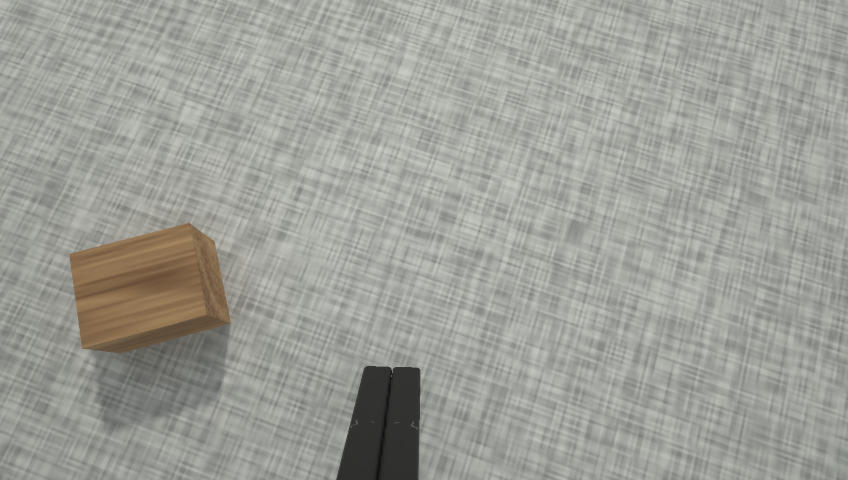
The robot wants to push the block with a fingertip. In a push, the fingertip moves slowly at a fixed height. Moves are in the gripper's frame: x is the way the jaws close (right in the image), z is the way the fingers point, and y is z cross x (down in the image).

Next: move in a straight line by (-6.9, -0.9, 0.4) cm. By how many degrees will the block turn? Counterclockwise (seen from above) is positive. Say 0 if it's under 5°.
-17
